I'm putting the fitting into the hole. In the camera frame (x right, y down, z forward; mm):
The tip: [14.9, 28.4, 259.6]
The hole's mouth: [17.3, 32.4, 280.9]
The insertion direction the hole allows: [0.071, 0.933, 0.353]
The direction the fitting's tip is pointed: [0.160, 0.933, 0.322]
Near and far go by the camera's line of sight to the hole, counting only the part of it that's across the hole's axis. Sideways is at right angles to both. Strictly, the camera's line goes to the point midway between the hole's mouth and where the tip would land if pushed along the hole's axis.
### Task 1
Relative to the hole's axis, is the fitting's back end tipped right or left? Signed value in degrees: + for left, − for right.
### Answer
5
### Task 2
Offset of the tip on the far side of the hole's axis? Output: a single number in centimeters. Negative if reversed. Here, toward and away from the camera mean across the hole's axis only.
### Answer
-1.9
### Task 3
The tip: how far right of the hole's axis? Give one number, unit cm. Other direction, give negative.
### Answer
-0.1
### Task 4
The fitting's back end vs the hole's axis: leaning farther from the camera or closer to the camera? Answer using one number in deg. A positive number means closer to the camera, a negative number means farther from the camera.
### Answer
-2
